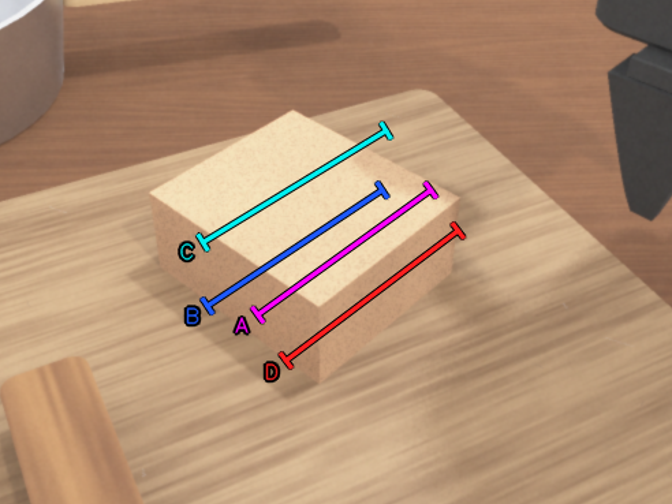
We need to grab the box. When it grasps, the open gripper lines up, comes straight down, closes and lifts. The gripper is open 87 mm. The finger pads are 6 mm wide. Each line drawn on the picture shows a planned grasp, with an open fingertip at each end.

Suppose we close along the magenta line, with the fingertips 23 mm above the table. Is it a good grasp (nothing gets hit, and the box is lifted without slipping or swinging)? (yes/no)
yes
